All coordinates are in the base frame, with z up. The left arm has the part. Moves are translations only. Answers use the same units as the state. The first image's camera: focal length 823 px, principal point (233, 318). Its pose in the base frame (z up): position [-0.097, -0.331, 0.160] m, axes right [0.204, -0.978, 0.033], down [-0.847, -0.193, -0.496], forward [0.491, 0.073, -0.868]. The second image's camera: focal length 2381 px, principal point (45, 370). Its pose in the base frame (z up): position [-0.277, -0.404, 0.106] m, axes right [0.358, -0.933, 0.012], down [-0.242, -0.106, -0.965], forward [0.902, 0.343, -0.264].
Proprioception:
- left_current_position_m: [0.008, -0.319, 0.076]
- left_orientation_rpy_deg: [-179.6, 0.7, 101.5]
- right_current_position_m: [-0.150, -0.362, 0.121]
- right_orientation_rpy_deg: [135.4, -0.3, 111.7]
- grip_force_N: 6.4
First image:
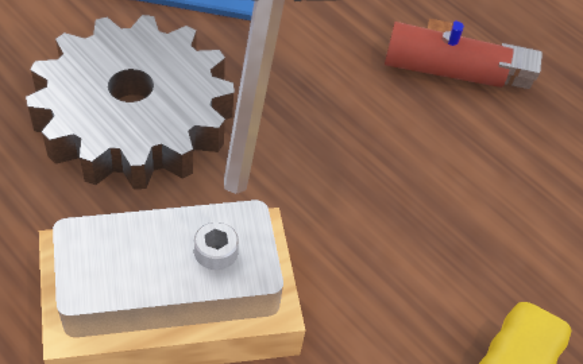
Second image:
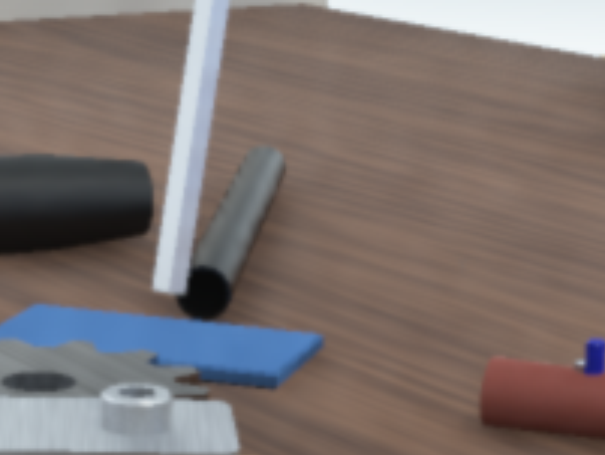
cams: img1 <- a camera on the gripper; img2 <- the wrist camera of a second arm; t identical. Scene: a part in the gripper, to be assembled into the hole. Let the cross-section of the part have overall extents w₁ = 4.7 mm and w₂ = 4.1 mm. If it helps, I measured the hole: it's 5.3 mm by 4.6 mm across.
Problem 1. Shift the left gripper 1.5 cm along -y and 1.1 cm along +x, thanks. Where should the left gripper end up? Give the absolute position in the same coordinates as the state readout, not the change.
[0.019, -0.334, 0.076]
